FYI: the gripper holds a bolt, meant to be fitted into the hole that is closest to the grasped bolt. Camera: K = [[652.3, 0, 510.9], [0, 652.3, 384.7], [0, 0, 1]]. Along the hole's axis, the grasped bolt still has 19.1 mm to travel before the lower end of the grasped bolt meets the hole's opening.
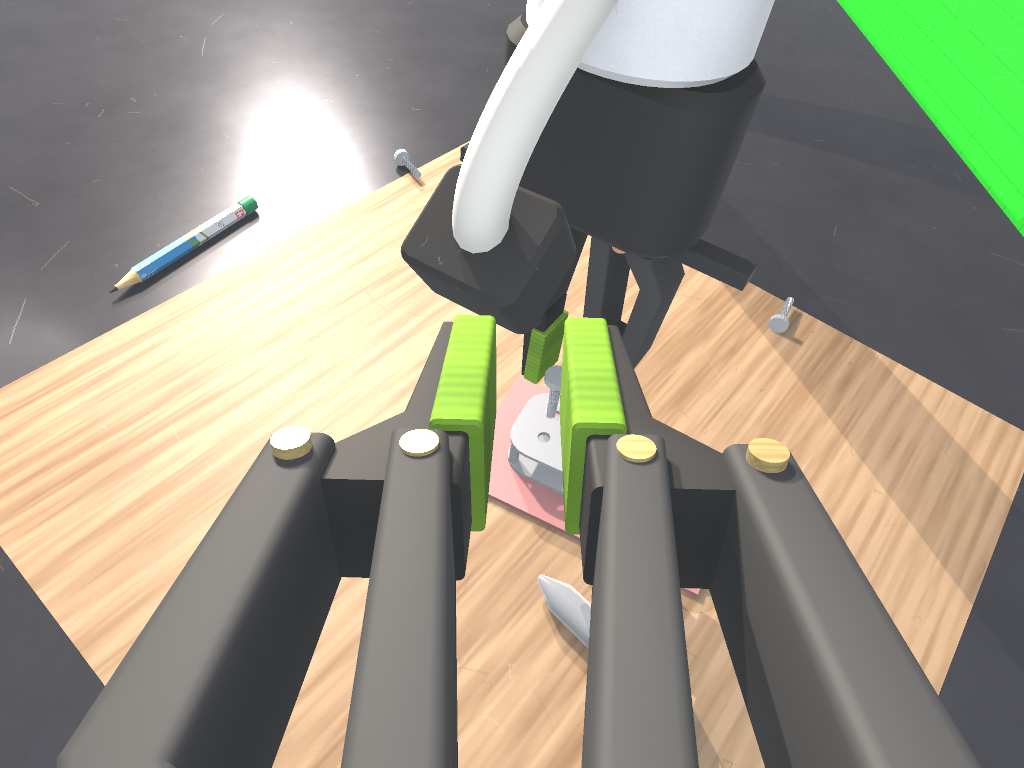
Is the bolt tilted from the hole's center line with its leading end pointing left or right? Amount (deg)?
0 degrees

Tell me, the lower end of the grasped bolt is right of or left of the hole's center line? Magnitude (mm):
0.6 mm right

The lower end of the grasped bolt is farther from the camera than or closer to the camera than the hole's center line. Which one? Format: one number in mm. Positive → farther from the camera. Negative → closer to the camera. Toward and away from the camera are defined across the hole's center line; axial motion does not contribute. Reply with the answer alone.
-0.1

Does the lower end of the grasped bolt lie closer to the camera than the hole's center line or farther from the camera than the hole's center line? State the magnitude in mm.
0.1 mm closer

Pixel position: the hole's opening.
(544, 437)

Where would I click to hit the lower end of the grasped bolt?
(550, 414)

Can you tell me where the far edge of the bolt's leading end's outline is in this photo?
(551, 410)

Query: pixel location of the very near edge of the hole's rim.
(543, 442)

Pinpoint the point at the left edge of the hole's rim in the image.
(538, 435)

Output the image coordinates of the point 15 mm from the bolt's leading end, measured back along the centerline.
(554, 394)

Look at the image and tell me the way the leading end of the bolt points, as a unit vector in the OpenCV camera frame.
[-0.08, 0.63, 0.77]

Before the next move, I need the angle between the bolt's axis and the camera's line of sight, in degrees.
38

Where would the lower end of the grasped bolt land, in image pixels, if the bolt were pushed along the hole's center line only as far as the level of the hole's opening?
(545, 437)

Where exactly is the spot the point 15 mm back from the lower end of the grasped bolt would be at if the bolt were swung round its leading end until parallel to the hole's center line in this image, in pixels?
(554, 394)
